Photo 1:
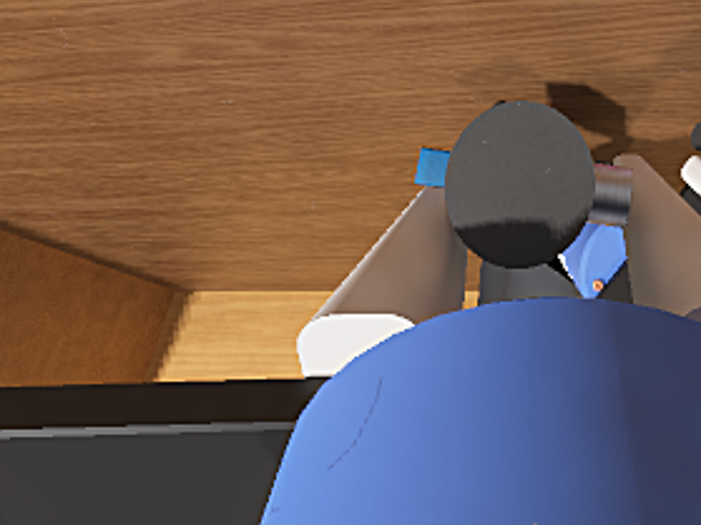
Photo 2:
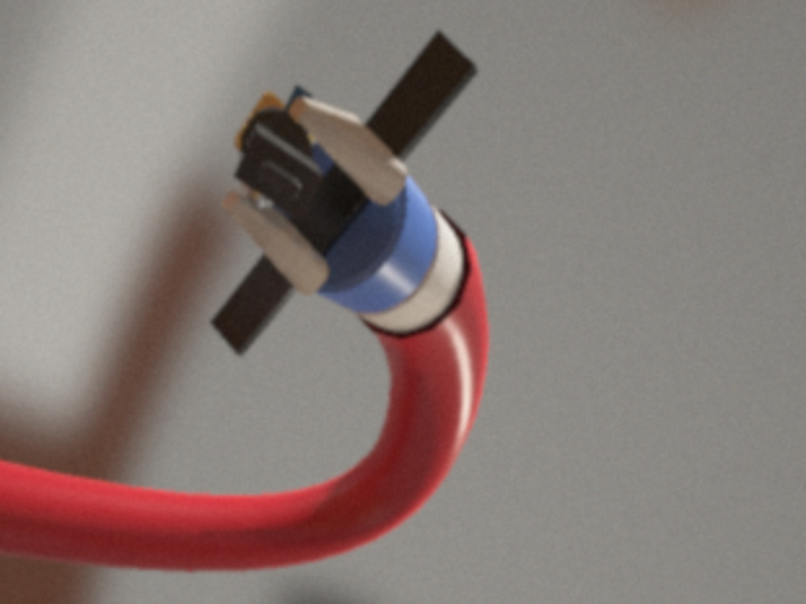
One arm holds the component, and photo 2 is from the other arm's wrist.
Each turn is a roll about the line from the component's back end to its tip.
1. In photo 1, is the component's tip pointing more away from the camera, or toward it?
away

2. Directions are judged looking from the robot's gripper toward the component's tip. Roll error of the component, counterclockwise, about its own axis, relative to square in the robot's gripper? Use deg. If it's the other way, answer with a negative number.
-11

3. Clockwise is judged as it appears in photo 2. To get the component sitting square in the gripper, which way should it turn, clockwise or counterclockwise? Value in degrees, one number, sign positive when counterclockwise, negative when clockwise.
-11

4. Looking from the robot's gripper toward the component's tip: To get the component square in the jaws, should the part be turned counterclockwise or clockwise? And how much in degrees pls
counterclockwise, 11°
